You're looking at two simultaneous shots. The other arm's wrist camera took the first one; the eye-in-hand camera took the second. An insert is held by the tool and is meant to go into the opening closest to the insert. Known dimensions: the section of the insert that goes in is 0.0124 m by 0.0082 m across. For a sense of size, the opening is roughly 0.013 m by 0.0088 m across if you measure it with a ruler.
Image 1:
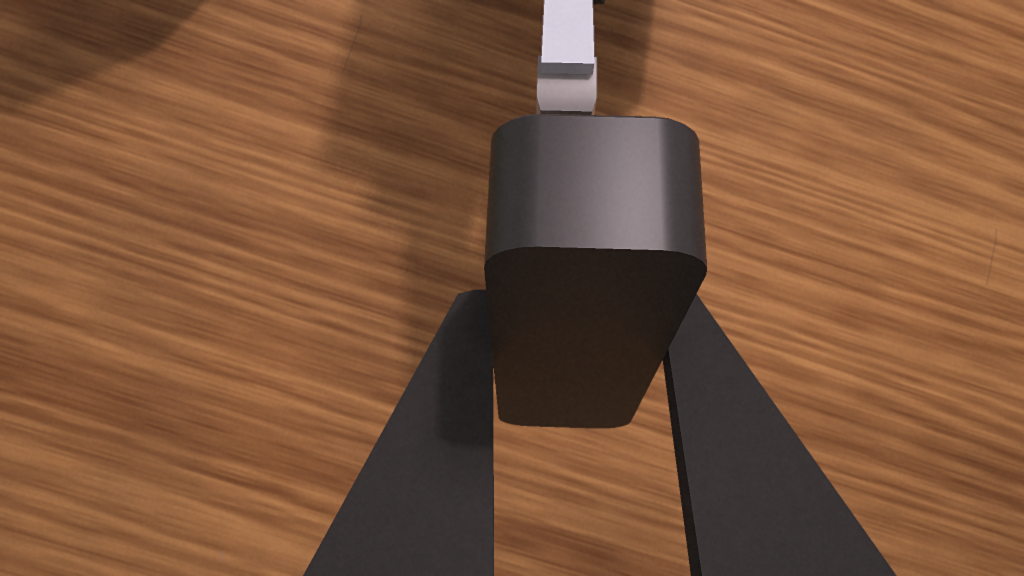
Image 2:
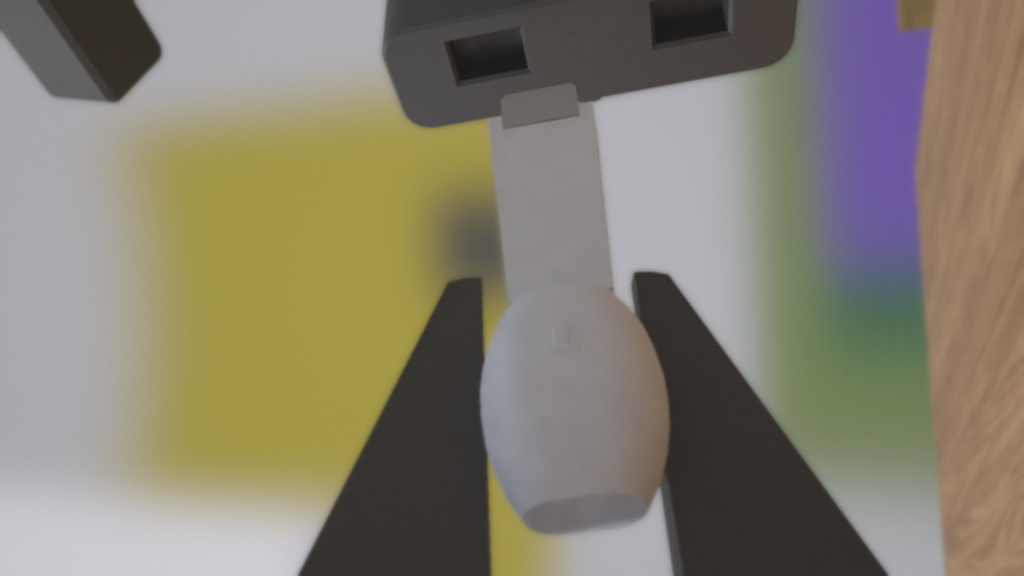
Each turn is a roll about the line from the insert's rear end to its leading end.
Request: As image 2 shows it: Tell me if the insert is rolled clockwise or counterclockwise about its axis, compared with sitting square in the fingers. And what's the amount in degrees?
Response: Counterclockwise, 11°
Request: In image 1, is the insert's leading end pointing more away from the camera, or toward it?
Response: Toward
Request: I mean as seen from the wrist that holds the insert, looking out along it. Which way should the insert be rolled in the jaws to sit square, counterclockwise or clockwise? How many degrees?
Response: Clockwise, 11°
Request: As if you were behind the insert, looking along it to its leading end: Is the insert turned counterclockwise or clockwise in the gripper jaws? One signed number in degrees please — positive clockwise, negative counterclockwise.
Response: -11
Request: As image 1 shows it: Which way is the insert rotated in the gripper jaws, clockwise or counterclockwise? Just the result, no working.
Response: Clockwise
